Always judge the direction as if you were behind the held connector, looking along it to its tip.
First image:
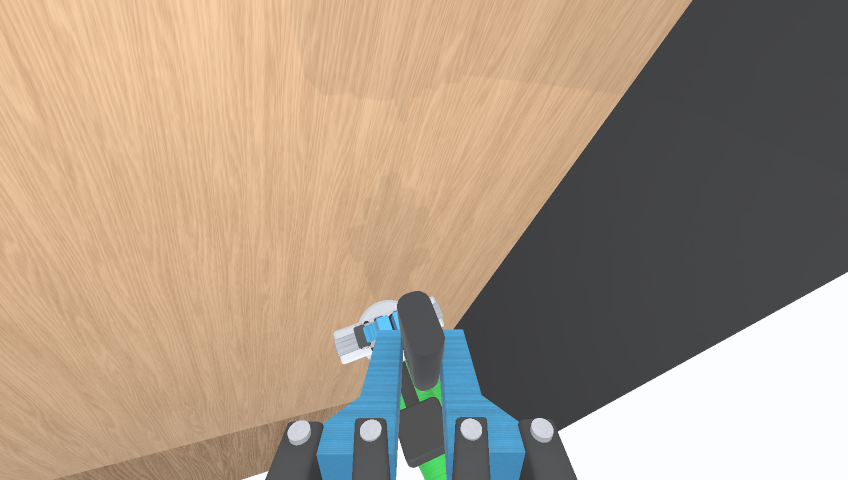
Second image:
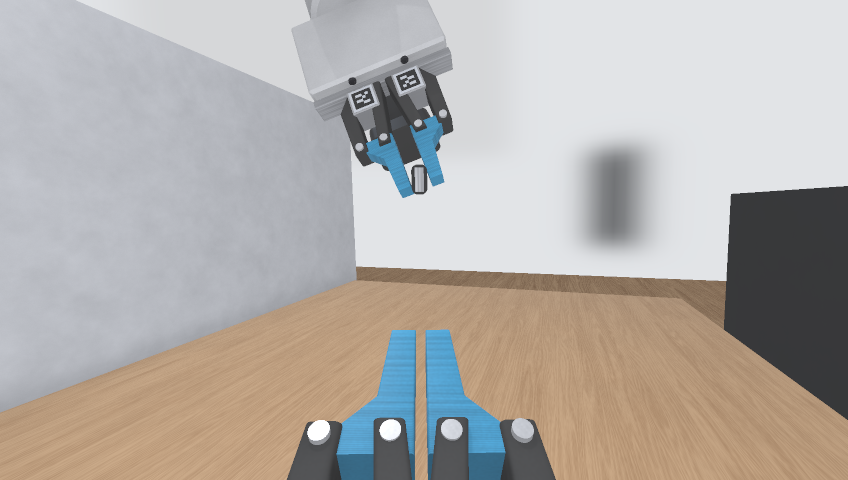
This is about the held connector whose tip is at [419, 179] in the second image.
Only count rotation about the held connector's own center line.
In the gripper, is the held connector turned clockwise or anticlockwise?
Anticlockwise

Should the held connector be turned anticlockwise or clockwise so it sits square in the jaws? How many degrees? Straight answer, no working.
19.5 deg clockwise
